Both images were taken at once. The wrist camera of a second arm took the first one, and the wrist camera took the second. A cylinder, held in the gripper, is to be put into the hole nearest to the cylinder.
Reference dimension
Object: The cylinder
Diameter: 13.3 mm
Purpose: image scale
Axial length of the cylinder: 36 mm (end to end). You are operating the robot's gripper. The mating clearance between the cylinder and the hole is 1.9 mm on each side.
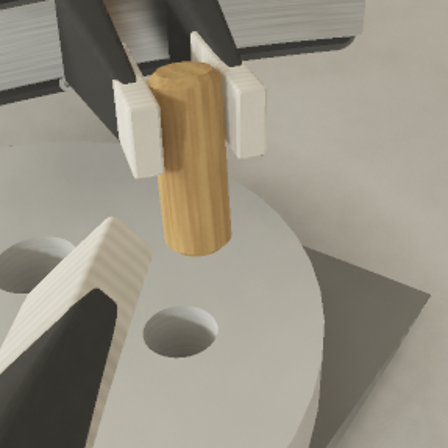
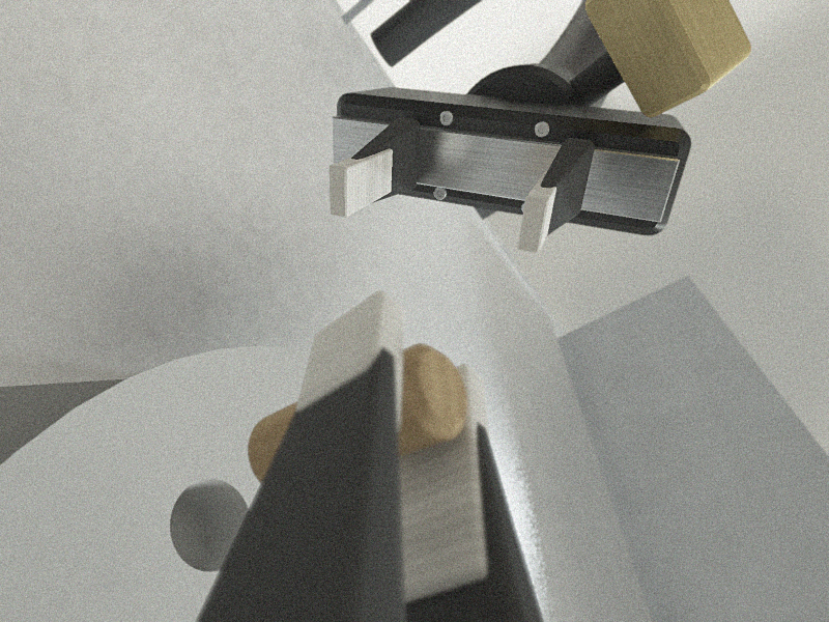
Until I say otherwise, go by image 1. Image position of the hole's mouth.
(180, 330)
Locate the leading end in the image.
(199, 243)
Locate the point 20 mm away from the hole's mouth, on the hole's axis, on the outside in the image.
(172, 260)
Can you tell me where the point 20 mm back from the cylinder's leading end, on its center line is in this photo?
(190, 152)
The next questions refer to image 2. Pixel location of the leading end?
(276, 454)
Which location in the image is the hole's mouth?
(212, 523)
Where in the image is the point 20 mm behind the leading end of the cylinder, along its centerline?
(358, 421)
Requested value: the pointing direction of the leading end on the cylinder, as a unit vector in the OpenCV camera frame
[-0.75, 0.40, 0.53]
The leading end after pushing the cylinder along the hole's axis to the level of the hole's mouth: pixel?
(194, 498)
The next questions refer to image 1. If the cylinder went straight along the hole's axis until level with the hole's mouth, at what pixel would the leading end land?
(205, 333)
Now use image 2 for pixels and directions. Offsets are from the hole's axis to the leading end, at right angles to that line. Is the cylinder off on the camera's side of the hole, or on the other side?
the camera's side
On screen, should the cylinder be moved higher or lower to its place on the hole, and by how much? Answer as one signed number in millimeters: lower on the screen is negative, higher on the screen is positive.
-5.7 mm
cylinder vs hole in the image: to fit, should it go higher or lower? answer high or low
low
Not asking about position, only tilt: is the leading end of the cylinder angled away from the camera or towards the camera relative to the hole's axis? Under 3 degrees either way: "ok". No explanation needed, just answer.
Away
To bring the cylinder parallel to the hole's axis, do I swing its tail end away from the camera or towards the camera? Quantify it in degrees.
4 degrees away
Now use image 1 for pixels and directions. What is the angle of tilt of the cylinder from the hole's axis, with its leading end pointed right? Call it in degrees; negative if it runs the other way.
+1
